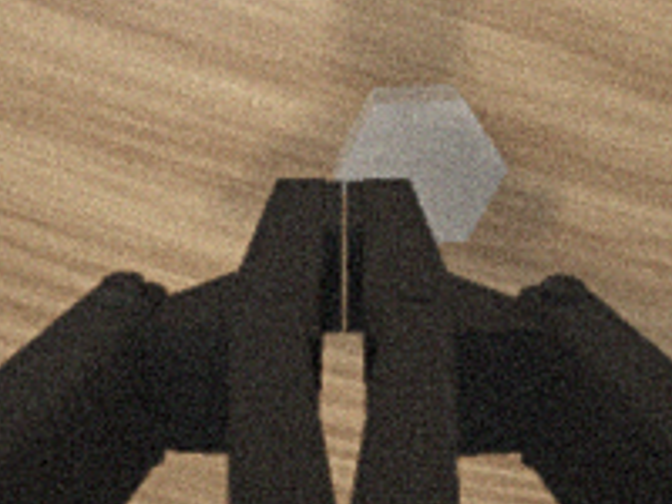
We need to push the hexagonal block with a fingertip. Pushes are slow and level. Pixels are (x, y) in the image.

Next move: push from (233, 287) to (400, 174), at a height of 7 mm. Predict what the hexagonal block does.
It slides along with almost no turn.

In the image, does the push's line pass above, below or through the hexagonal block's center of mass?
Through it

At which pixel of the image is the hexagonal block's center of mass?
(418, 164)
